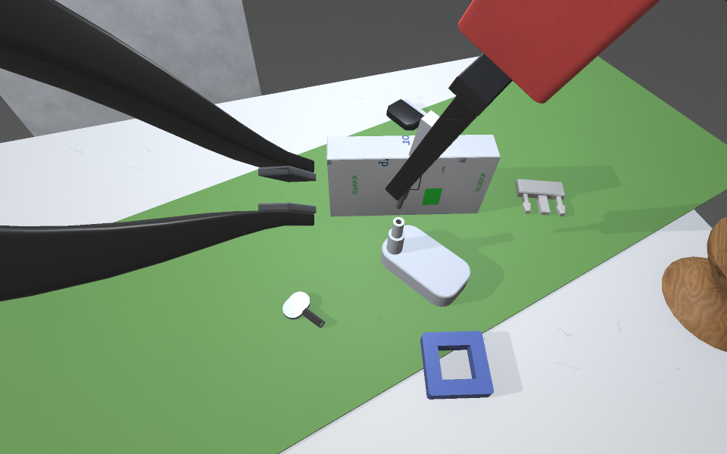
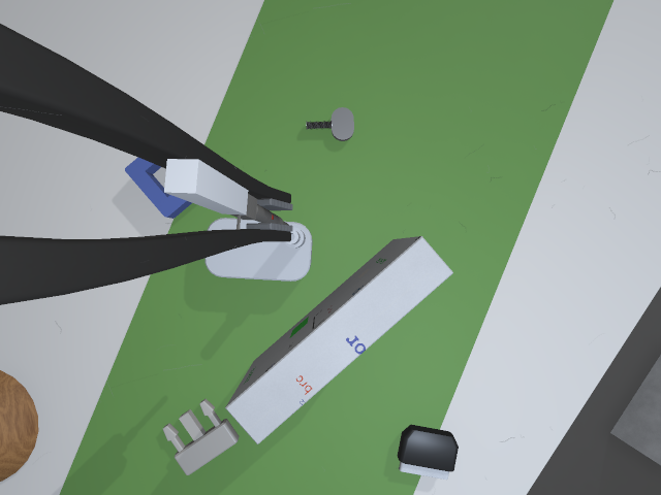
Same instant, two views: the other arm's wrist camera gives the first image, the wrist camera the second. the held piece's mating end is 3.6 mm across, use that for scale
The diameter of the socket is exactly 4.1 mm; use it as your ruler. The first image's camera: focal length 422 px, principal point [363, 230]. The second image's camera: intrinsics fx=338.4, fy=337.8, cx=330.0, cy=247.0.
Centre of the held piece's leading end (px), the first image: [398, 207]
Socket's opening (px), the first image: [398, 221]
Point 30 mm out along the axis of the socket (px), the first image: [403, 193]
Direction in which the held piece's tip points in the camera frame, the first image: [-0.11, 0.43, 0.90]
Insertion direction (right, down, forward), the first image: [-0.02, 0.57, 0.82]
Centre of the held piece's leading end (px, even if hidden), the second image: [286, 226]
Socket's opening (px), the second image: [290, 236]
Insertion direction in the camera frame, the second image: [-0.02, 0.00, 1.00]
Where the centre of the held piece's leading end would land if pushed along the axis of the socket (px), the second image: [290, 229]
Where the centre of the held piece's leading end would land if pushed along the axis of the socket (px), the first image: [395, 225]
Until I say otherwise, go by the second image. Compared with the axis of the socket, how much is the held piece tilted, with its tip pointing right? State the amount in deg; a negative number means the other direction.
9
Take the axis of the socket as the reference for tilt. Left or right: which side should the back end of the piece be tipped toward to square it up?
Right
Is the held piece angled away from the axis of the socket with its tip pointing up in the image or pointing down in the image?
Down
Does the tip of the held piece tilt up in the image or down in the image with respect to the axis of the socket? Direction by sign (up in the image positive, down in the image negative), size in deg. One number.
-4
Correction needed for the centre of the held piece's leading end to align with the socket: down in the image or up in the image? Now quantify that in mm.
4.0 mm down
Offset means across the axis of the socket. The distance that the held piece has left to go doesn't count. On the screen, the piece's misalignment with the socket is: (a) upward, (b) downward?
(a) upward
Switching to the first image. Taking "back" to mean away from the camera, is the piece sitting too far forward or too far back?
too far forward
